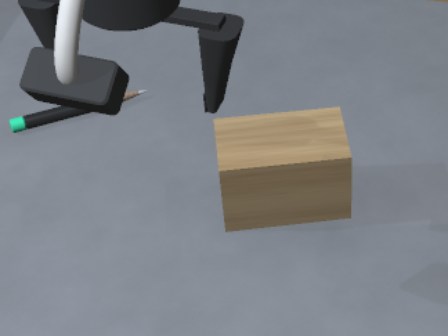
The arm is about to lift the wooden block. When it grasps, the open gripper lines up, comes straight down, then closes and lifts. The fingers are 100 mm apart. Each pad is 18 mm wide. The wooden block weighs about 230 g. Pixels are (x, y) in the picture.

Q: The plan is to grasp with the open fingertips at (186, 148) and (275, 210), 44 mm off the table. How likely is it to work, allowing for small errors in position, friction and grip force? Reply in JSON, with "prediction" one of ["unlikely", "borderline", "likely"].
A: {"prediction": "unlikely"}
